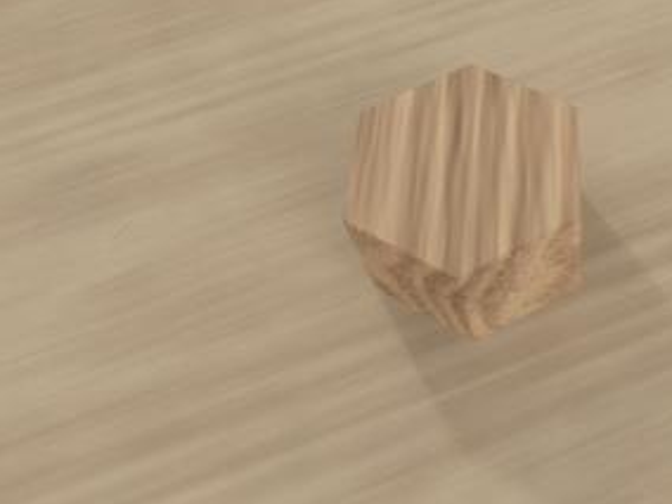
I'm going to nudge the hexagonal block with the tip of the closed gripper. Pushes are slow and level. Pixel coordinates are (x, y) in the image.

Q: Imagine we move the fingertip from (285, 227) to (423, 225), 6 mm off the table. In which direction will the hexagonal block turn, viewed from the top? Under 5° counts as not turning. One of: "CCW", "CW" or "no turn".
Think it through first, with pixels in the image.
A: In the image, it goes mostly right.
The center of mass is at (473, 202). Projected to the push's height, it's at (477, 224).
The push's line passes through the center of mass.
Pushing right, through the center of mass, slides it with almost no turn.
Answer: no turn
